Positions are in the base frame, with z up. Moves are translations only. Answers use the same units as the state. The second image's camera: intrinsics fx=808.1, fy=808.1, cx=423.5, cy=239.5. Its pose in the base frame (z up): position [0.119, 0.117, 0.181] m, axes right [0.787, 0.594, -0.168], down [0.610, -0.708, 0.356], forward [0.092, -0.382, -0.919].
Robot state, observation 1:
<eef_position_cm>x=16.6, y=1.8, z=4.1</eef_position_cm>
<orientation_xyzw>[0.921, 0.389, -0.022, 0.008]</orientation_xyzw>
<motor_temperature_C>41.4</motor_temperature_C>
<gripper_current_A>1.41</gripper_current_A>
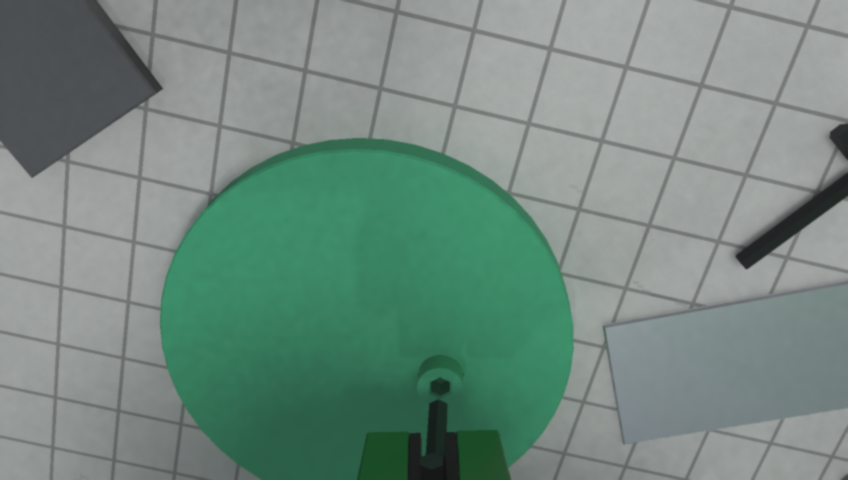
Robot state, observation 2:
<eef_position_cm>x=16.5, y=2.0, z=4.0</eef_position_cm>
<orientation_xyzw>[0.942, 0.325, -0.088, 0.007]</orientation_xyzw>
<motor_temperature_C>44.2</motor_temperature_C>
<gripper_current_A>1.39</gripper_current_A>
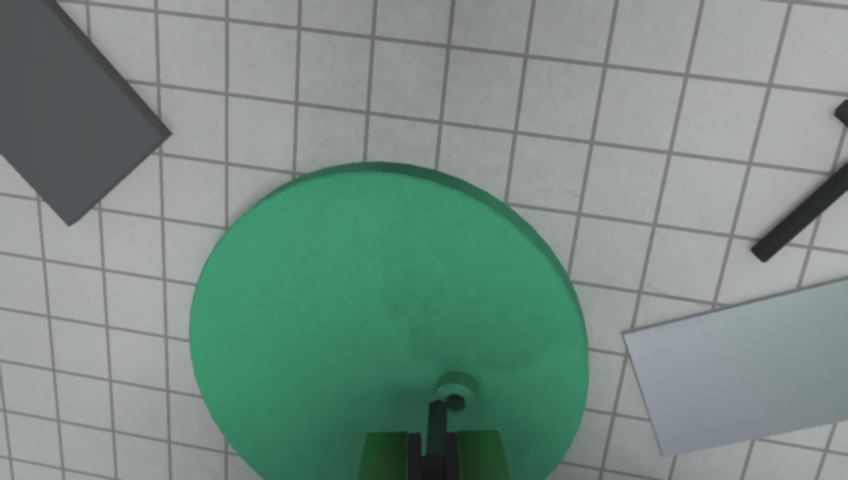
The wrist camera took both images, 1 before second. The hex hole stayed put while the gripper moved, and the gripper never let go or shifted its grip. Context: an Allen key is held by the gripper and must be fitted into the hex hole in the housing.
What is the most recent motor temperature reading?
44.2 C
